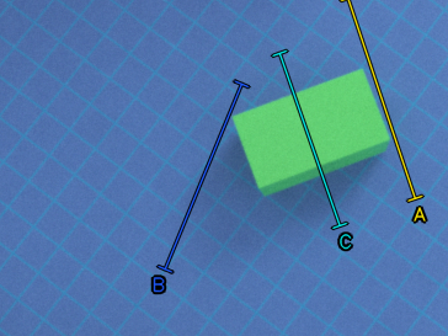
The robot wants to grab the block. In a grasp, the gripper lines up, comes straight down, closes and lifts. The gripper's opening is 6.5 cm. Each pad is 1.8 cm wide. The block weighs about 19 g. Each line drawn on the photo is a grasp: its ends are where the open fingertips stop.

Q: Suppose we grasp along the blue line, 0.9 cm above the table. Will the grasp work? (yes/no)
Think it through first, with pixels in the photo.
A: Open fingertips: [165, 269] and [241, 84]
Way in: clear.
The fingers overlap it by 1.1 cm from their tips.
They only catch its edge, so the first finger pushes it aside.
Answer: no
